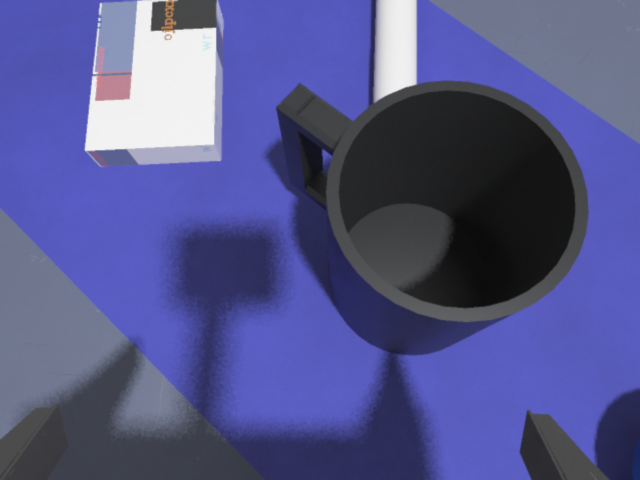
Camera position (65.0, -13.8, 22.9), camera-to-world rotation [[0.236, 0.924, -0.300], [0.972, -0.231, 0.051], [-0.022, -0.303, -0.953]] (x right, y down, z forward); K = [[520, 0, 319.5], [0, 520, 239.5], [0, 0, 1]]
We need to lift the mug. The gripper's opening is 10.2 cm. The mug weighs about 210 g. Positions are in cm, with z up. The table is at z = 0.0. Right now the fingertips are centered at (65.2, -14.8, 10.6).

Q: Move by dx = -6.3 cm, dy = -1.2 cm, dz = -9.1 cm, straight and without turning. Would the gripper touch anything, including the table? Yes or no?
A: Yes
